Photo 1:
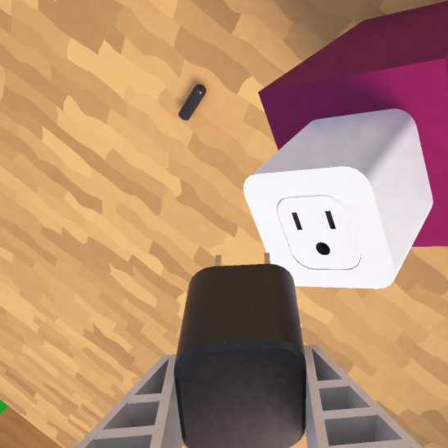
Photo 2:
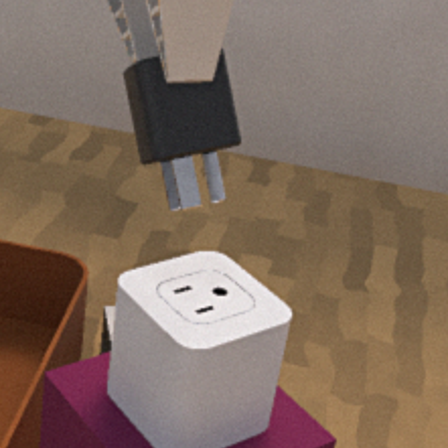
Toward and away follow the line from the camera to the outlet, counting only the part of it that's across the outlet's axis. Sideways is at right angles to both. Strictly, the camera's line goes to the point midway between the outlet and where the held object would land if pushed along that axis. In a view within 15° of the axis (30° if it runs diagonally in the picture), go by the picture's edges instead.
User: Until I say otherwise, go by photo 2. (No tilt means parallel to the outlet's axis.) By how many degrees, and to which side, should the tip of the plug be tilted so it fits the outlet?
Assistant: 19.7° to the left

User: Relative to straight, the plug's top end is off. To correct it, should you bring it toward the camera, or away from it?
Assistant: toward

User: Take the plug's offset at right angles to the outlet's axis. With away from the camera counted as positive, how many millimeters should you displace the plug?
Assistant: 7.5 mm

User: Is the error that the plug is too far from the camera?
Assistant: No

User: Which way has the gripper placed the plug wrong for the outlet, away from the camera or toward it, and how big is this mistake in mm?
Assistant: Toward the camera, 7.5 mm.

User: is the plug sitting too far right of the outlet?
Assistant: no

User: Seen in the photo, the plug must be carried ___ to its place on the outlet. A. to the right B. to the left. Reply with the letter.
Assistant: A
